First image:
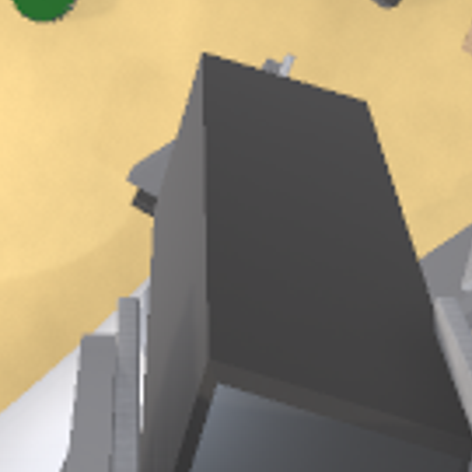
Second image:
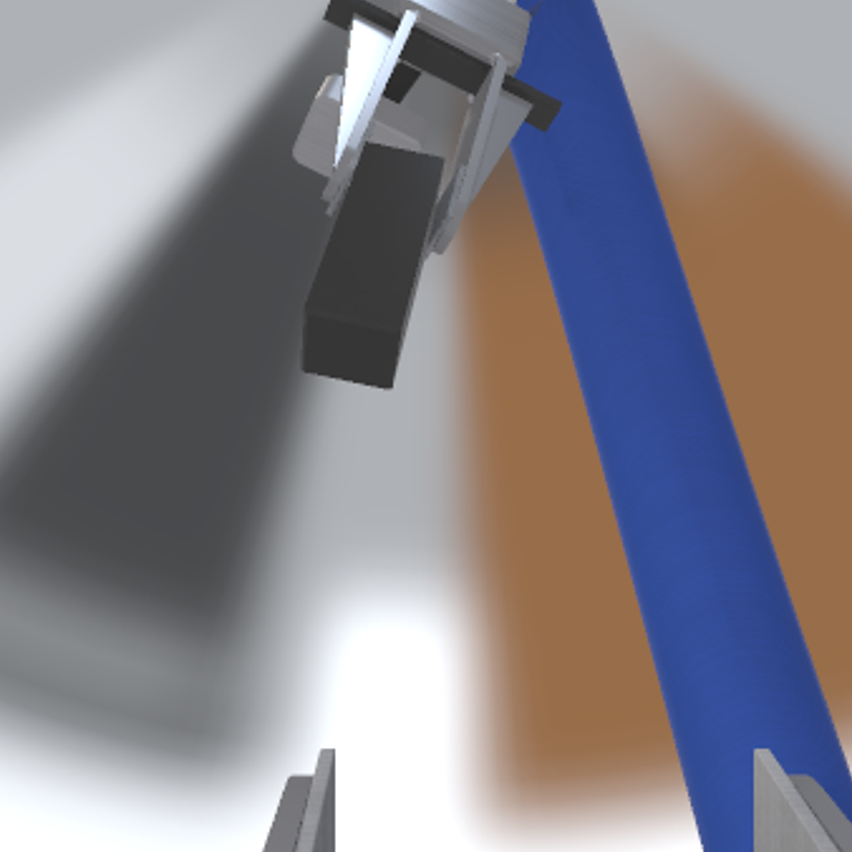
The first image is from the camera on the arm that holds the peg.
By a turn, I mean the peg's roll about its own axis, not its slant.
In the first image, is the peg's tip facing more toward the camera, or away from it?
away
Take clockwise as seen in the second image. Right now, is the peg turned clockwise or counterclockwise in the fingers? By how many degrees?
counterclockwise, 16°
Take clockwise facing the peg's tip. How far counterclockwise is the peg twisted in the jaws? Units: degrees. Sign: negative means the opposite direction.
+16
